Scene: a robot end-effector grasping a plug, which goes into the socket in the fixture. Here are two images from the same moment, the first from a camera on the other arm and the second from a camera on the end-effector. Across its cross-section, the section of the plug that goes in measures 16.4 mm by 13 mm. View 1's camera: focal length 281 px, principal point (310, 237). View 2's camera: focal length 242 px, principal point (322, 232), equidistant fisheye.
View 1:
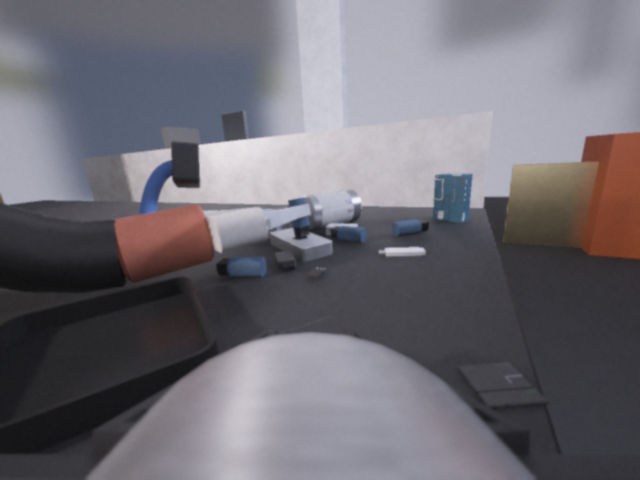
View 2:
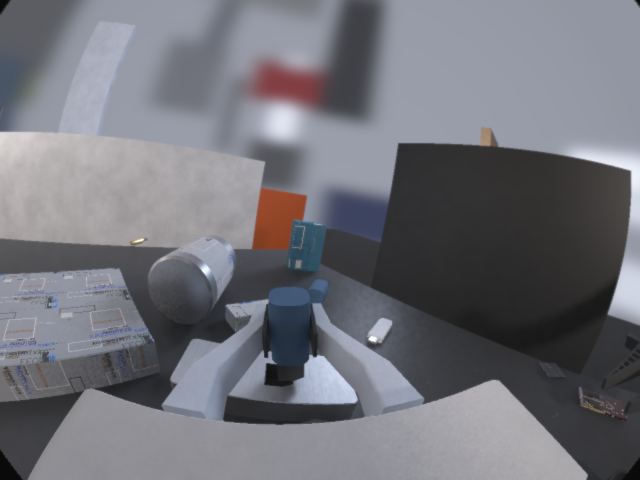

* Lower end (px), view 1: (303, 235)
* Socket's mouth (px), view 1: (300, 237)
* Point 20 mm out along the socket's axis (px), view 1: (299, 221)
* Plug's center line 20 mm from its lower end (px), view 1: (300, 219)
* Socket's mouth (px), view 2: (279, 374)
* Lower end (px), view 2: (291, 370)
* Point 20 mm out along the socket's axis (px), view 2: (282, 345)
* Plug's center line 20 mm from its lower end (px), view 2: (290, 340)
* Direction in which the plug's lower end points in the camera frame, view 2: [-0.04, 0.98, 0.21]
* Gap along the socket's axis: 4 mm
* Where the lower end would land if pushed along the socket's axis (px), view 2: (290, 375)
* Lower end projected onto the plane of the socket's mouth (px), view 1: (303, 238)

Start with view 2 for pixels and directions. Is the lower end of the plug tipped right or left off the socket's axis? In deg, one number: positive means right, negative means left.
8

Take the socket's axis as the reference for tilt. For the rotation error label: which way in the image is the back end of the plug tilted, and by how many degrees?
Left, 8°

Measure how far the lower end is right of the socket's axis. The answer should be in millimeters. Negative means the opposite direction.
6

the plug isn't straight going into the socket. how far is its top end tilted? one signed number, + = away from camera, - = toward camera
-4°

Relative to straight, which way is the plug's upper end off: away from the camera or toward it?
Its upper end is off toward the camera.

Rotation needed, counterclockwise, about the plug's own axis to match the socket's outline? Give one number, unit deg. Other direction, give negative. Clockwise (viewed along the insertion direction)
0
